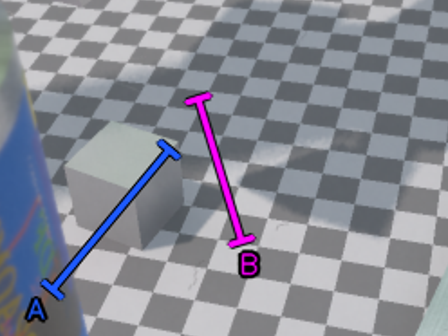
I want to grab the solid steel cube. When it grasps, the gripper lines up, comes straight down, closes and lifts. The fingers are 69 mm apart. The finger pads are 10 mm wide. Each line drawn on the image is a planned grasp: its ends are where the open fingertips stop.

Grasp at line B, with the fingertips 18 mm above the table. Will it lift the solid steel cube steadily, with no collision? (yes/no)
no
